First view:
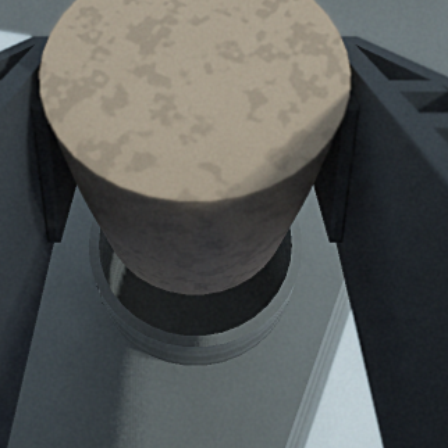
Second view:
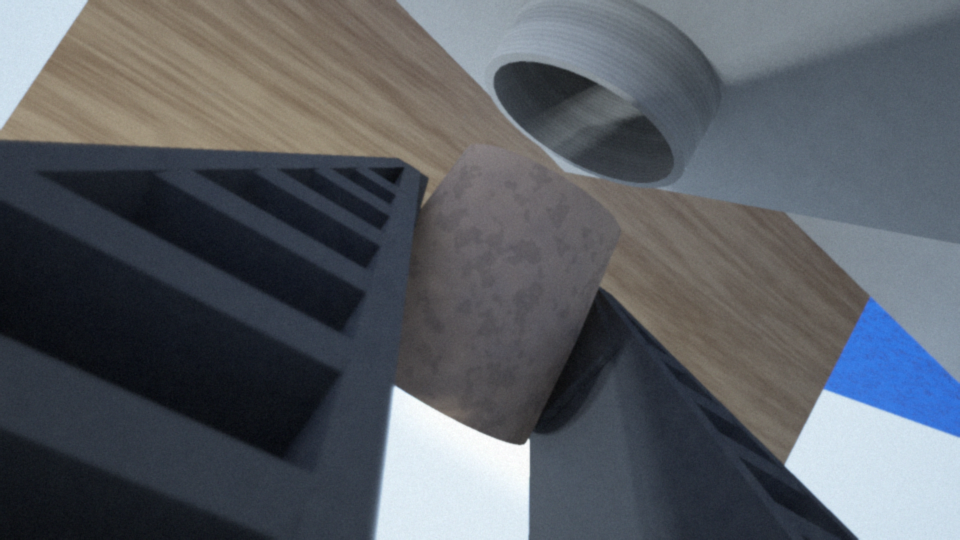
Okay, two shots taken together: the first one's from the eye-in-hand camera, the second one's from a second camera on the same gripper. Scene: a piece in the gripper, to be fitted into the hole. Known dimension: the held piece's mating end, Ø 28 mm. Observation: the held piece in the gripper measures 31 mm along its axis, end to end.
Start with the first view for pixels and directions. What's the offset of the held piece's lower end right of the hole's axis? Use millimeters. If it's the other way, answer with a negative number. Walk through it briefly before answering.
Leading end at x=195, y=204, hole at x=195, y=237
Gap along the axis ≈ 11.1 mm
Pushed straight in, it lands at x=195, y=237
Its miss has a component of 0.3 px left
Scale that way ≈ 6.78 px/mm
Offset = 0.3 / 6.78 = 0.0 mm
Answer: 0.0
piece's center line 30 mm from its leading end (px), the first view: x=195, y=66
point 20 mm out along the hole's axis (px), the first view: x=195, y=172
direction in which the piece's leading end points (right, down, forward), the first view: [0.00, 0.58, 0.81]
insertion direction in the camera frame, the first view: [0.00, 0.58, 0.82]
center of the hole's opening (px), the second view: x=579, y=128
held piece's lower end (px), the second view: x=541, y=194
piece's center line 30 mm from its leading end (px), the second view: x=434, y=381
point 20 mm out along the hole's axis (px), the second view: x=510, y=248
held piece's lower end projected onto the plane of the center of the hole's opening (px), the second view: x=579, y=128
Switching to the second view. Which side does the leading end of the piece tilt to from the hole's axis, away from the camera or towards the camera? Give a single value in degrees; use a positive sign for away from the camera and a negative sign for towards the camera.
0
